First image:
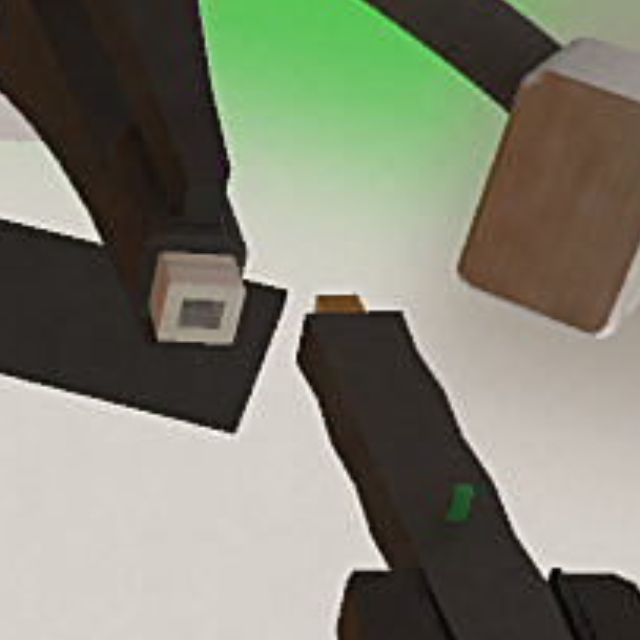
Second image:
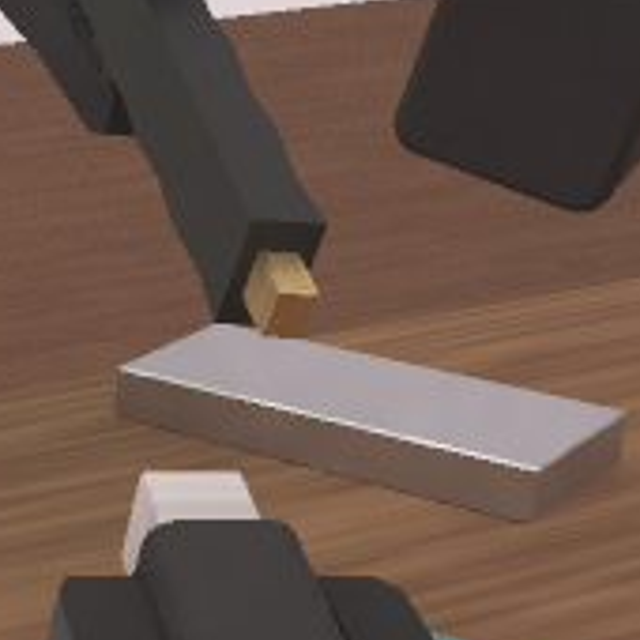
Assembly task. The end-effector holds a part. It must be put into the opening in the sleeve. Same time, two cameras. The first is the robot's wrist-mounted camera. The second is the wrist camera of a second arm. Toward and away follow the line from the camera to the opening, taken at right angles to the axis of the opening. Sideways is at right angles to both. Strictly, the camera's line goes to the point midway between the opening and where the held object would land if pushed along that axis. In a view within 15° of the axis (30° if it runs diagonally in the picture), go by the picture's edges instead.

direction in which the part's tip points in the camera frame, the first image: [-0.07, -0.63, 0.77]
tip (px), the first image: (333, 306)
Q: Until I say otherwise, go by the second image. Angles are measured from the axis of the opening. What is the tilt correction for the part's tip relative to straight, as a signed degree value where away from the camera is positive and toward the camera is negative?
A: -2°
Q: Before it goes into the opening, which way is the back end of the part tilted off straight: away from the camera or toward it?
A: The back end is tilted 2° toward the camera.
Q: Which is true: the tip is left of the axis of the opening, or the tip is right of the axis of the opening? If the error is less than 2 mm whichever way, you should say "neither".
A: right
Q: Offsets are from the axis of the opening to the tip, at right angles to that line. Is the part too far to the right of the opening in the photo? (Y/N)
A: Y
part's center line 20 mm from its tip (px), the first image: (400, 445)
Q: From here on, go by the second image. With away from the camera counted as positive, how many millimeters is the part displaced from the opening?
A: -3.2 mm
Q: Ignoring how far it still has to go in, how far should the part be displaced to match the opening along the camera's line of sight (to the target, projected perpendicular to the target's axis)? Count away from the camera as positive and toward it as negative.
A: +3.2 mm
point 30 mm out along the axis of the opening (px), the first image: (264, 515)
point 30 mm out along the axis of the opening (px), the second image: (80, 260)
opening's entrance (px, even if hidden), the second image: (180, 517)
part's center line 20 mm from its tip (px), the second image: (211, 151)
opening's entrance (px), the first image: (201, 314)
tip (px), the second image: (289, 316)
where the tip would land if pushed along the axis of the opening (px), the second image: (338, 410)
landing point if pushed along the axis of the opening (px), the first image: (308, 246)
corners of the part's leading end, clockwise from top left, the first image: (315, 294), (356, 293), (351, 319), (310, 320)
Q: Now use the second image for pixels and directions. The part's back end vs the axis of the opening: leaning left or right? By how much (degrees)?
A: 1° right
